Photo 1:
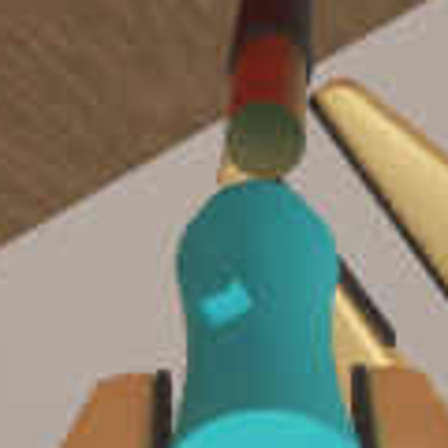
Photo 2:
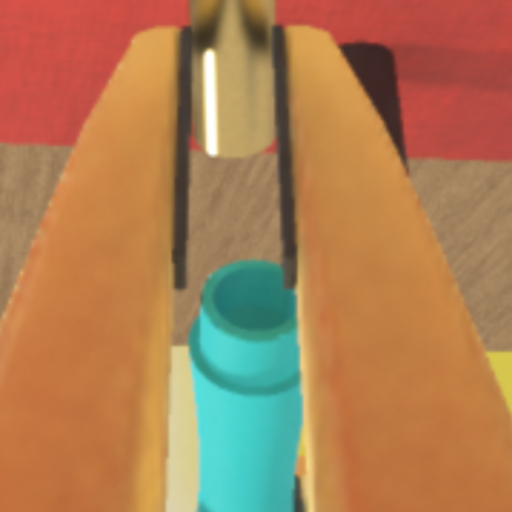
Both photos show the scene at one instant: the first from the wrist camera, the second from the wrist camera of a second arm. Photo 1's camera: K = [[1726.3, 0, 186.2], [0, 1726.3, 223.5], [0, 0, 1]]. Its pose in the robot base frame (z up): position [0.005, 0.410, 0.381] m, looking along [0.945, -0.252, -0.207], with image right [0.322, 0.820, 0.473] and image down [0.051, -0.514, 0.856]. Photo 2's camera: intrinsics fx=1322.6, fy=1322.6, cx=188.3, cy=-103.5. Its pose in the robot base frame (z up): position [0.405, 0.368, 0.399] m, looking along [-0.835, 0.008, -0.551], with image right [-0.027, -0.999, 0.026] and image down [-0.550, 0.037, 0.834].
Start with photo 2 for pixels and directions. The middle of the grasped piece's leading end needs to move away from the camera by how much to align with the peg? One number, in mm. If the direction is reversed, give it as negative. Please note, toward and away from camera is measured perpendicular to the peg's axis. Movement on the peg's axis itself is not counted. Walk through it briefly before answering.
Photo 2: leading end at x=255, y=298, peg at x=234, y=130
Photo 1: leading end at x=256, y=240, peg at x=264, y=140
Let g be the gap along the axis, d the offset away from photo 2's camera, and s the offset to the right in photo 2
s ≈ 2.5 mm
In photo 2 it looks 24.2 mm out along the axis: 0.78 g - 0.63 d + 0.01 s = 24.2
In photo 1 it looks 0.0 mm across the axis (right is positive): -0.65 d - 0.76 s = 0.0
Solving: g = 28.6 mm, d = -2.9 mm
=> 2.9

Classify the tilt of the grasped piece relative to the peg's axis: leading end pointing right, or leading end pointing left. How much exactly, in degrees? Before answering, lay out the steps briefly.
Leading end at x=255, y=298
30 mm back along its center line: x=248, y=437
If it were straight, that would be at x=258, y=436
The difference has a component of 9.4 px left
At about 6.38 px/mm, that's 9.4 / 6.38 = 1.5 mm
Its tail end leans asin(1.5 / 30) = 3° that way, so its leading end points right
=> Right, 3 degrees

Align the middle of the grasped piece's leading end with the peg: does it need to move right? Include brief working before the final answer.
Leading end at x=255, y=298, peg at x=234, y=130
Gap along the axis ≈ 28.7 mm
Pushed straight on, it lands at x=253, y=143
Its miss has a component of 18.5 px right
Scale that way ≈ 7.34 px/mm
Offset = 18.5 / 7.34 = 2.5 mm
=> No
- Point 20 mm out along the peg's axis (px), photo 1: x=260, y=188
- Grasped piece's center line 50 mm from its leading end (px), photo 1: x=261, y=411
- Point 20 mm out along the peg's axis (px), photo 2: x=237, y=239
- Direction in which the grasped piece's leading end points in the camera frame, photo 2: [0.01, -0.87, -0.49]
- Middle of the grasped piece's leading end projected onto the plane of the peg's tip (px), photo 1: x=262, y=166
